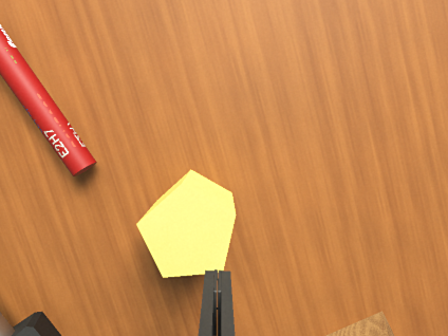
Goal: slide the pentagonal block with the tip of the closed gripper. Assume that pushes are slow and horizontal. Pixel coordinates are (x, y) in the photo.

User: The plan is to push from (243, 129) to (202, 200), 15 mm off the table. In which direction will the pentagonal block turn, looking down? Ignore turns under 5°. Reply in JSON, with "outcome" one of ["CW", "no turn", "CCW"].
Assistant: {"outcome": "no turn"}
